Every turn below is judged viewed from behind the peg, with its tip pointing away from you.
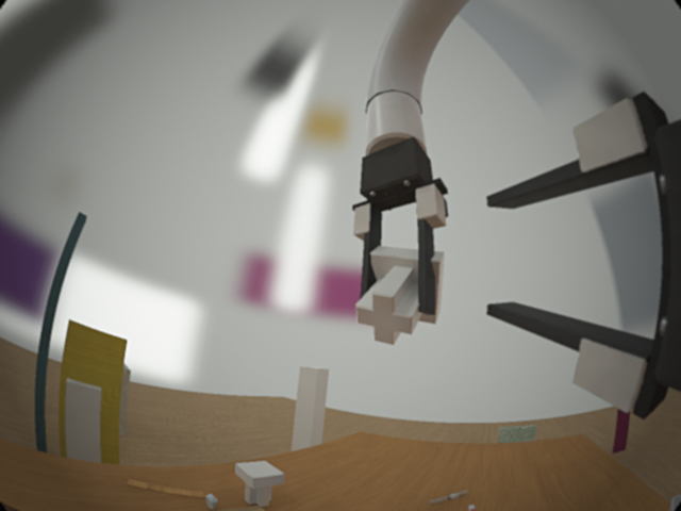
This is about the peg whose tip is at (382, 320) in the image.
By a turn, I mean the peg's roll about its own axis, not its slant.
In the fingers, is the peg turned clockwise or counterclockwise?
Counterclockwise
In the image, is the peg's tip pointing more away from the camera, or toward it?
Toward
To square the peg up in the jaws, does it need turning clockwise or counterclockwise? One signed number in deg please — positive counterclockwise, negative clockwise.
-17
